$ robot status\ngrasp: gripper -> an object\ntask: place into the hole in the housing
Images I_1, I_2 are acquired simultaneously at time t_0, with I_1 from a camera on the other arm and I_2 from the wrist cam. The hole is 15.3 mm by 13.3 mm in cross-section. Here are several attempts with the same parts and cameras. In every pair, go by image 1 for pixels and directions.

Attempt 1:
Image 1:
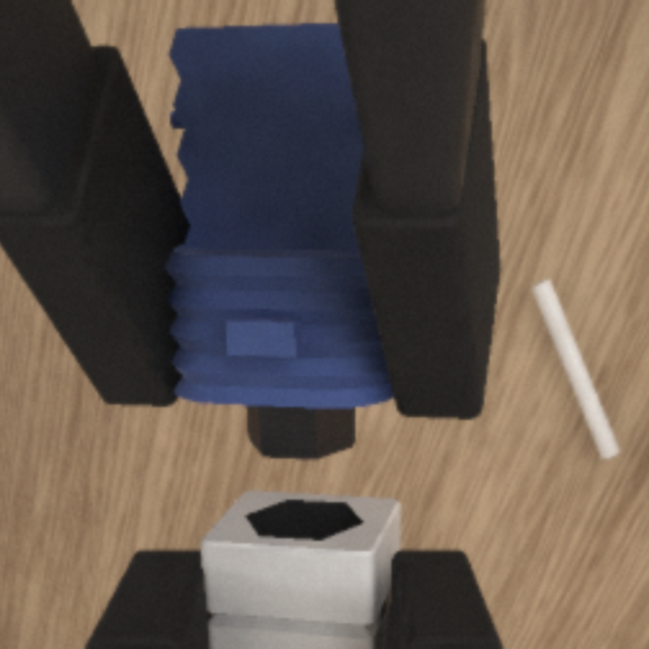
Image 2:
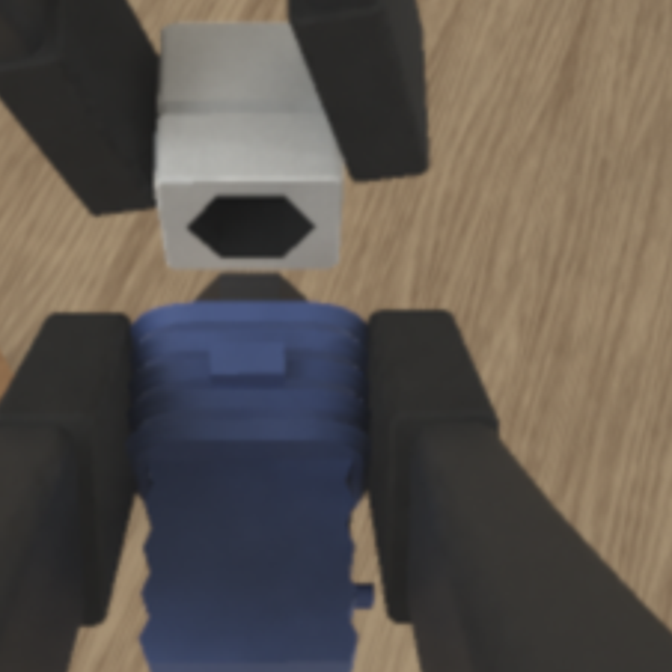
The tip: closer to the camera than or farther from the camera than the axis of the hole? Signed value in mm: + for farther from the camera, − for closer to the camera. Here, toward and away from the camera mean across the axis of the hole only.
0

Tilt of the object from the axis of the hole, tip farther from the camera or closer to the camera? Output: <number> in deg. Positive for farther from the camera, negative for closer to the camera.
0

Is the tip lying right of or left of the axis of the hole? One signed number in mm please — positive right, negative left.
0

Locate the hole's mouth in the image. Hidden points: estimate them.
(303, 519)

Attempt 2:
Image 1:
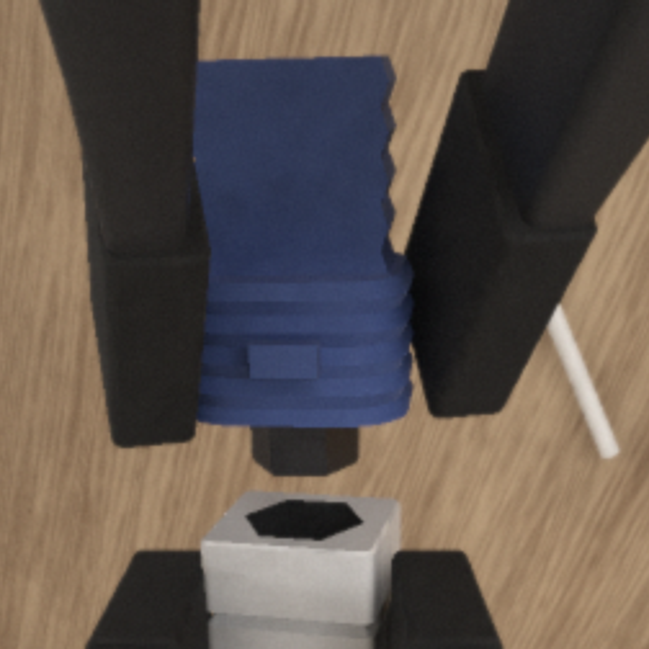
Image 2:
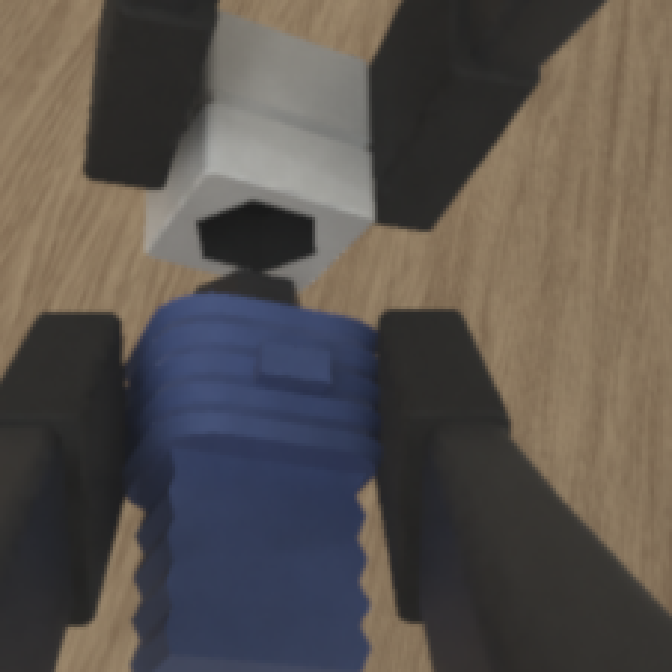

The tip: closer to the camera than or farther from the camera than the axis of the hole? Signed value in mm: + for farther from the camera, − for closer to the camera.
2

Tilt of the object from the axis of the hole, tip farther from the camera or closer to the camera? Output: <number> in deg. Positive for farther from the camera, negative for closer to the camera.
0

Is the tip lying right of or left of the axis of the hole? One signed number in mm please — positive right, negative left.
0

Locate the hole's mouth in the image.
(303, 519)

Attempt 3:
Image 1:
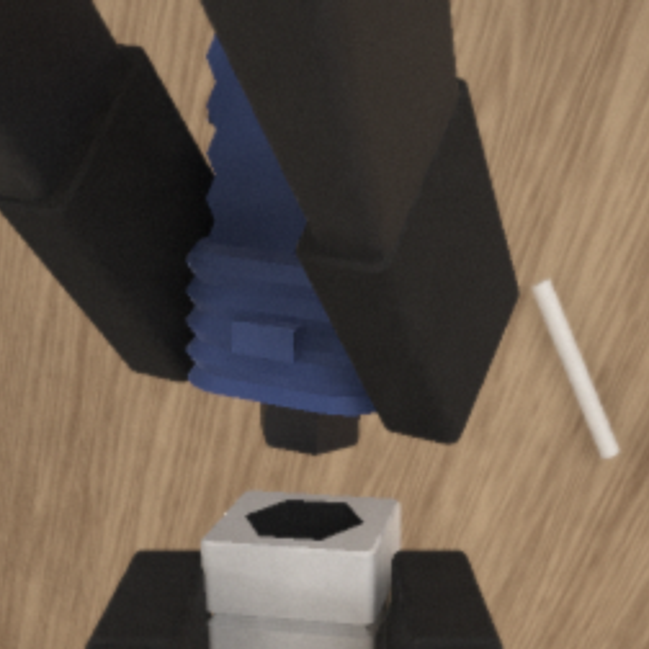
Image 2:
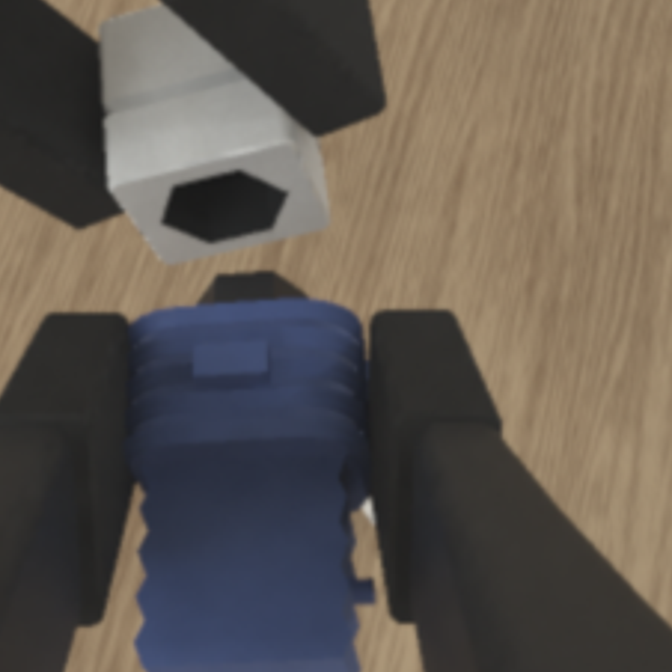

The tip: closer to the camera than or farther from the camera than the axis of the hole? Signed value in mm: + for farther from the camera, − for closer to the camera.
6

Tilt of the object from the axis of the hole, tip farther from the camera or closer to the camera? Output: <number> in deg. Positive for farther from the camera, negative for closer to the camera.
4

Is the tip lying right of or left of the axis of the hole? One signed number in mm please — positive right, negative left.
1

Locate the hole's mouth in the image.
(303, 519)

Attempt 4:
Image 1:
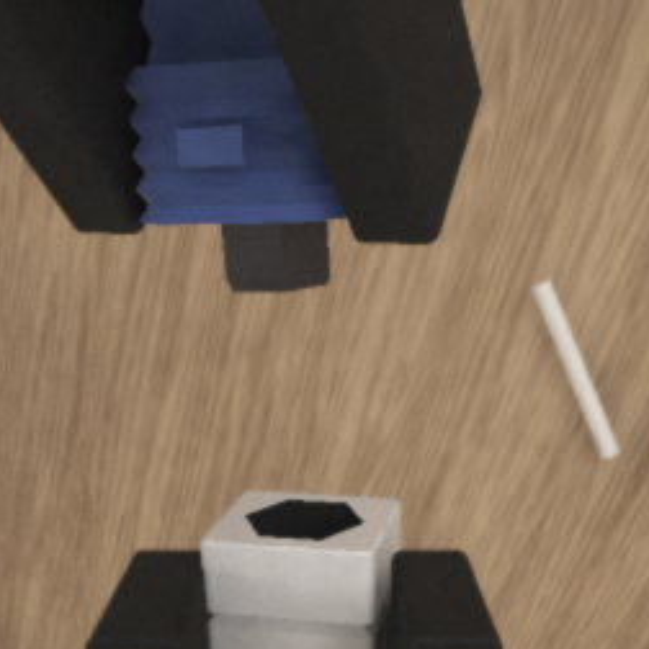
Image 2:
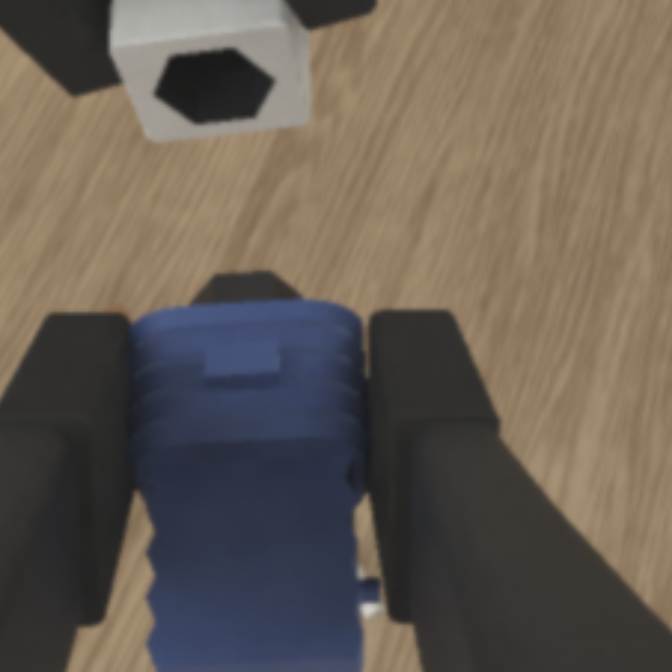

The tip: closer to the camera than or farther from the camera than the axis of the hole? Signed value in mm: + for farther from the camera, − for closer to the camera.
5

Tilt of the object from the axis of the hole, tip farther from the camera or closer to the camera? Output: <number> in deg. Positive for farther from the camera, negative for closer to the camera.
-1

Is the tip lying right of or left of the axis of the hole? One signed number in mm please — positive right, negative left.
-2

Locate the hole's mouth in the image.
(303, 519)

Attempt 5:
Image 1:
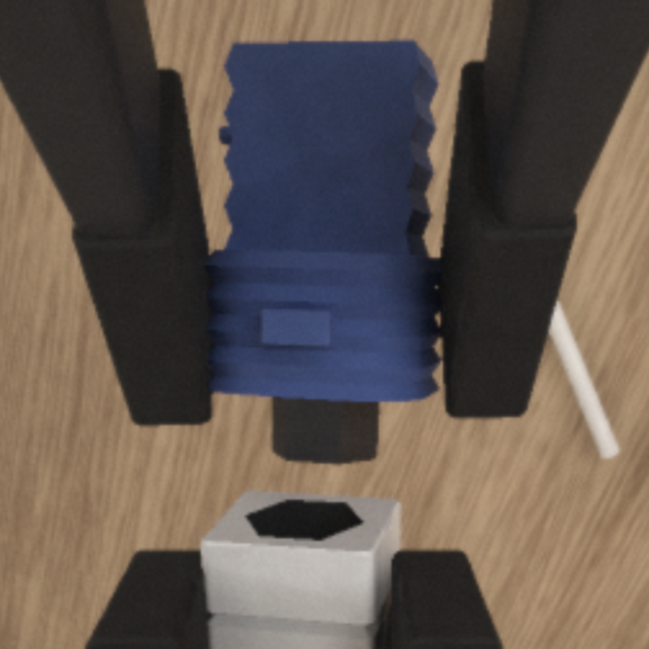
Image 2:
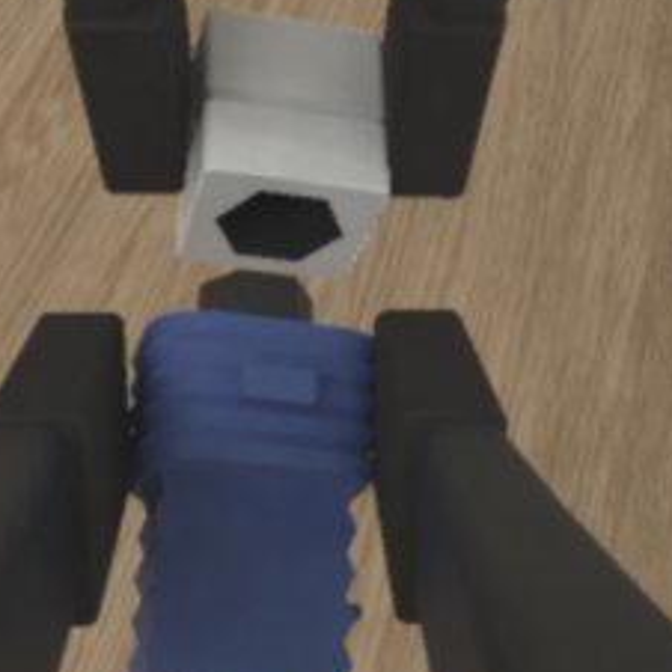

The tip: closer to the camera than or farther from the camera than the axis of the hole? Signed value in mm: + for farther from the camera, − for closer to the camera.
1

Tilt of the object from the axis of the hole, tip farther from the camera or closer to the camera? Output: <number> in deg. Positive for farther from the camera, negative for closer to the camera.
-9

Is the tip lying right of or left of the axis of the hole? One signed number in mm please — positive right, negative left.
3

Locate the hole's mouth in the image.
(303, 519)

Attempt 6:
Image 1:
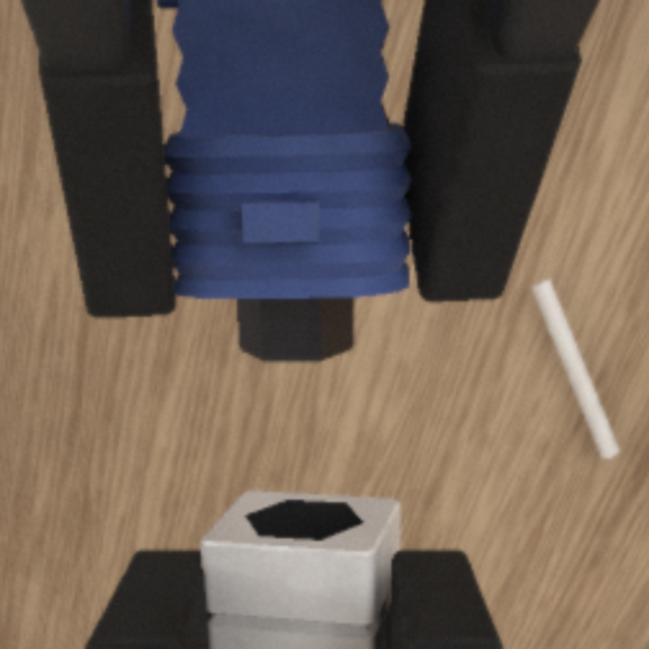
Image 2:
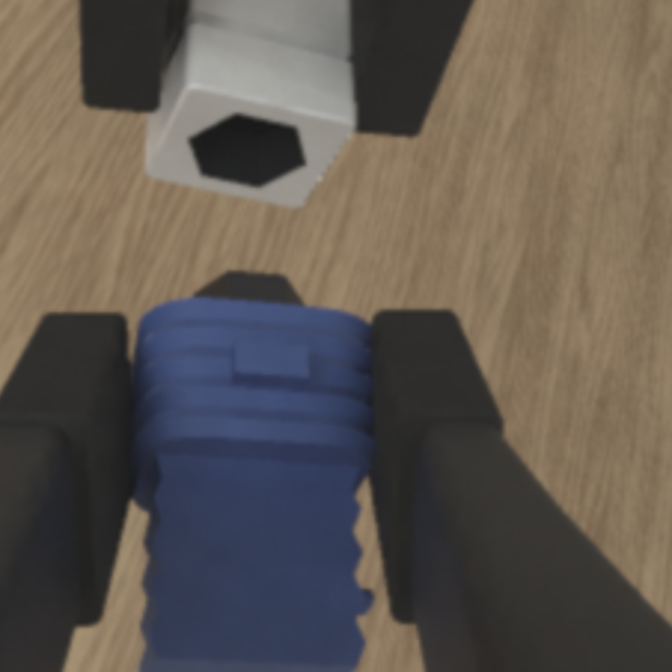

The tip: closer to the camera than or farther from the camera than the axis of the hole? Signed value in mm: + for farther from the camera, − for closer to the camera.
-1

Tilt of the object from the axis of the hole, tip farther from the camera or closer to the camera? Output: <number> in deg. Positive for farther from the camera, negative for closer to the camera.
0

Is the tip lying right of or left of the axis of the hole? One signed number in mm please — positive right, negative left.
0

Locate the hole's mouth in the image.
(303, 519)
